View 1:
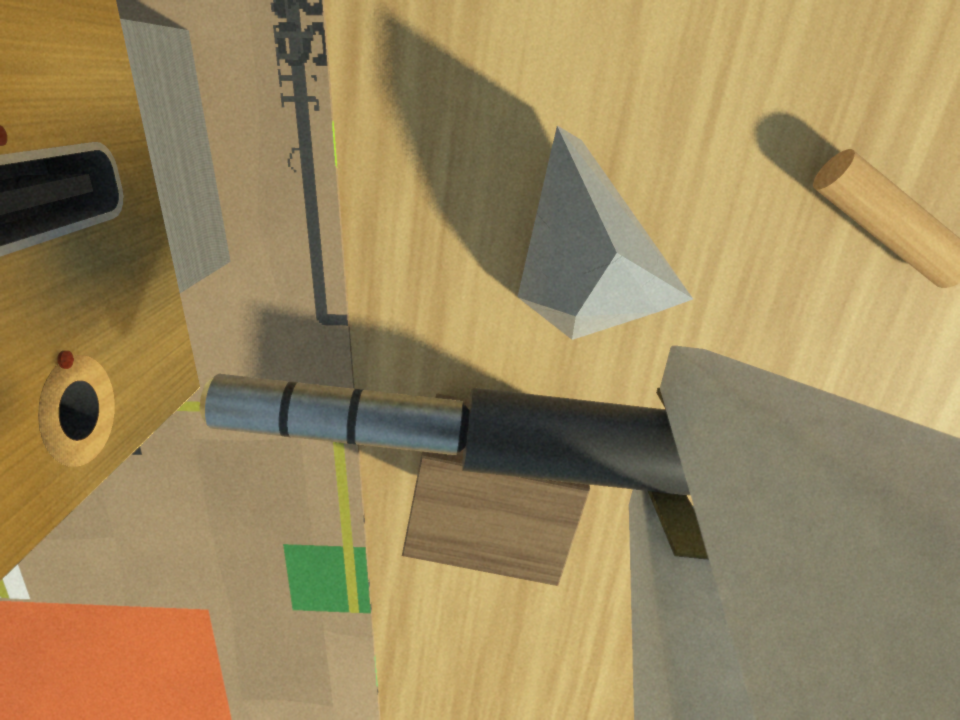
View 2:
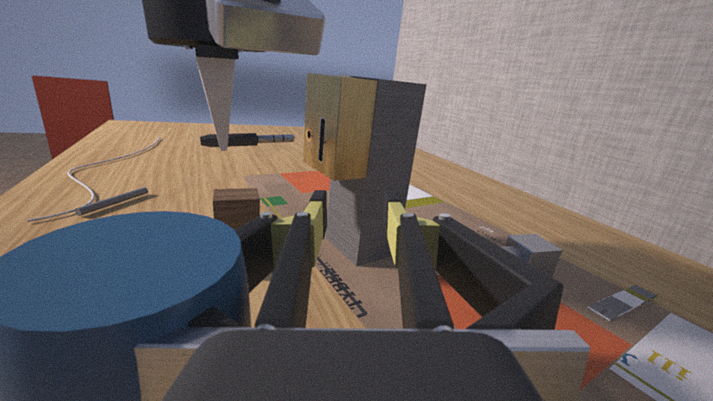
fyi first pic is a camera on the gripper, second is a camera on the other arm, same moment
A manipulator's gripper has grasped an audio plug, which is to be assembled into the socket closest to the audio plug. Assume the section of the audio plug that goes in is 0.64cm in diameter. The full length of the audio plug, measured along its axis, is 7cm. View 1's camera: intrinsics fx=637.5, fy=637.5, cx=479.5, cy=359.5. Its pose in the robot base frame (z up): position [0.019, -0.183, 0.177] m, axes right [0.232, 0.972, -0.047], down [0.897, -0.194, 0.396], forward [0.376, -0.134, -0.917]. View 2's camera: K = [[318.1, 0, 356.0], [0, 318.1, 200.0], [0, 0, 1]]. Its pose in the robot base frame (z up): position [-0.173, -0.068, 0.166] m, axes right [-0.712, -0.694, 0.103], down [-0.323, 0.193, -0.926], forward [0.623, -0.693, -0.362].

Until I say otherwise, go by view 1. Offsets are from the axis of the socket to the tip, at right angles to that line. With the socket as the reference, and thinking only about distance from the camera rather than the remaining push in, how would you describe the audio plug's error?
Further from the camera than the target
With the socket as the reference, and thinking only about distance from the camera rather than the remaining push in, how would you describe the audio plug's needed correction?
Closer to the camera
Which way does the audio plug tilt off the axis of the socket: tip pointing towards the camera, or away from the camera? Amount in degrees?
towards, 6.4 degrees
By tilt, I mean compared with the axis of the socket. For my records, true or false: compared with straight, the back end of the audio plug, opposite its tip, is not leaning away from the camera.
False
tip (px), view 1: (207, 400)
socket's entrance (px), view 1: (79, 410)
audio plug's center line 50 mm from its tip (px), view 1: (634, 447)
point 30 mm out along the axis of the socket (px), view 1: (345, 410)
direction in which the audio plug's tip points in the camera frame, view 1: [-0.99, -0.12, -0.05]
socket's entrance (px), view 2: (309, 134)
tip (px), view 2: (294, 138)
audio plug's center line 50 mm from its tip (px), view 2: (229, 140)
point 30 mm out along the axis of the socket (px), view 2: (274, 134)
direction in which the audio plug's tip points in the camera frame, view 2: [0.90, -0.11, 0.41]
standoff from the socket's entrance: 13.3 mm
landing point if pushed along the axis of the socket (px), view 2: (308, 137)
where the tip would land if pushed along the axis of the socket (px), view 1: (95, 400)
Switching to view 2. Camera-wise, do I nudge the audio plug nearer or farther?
nearer
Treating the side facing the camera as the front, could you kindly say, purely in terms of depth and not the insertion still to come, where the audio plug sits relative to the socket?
Behind it
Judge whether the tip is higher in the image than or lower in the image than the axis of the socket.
lower
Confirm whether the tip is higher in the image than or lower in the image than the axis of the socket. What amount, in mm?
lower, 2.8 mm
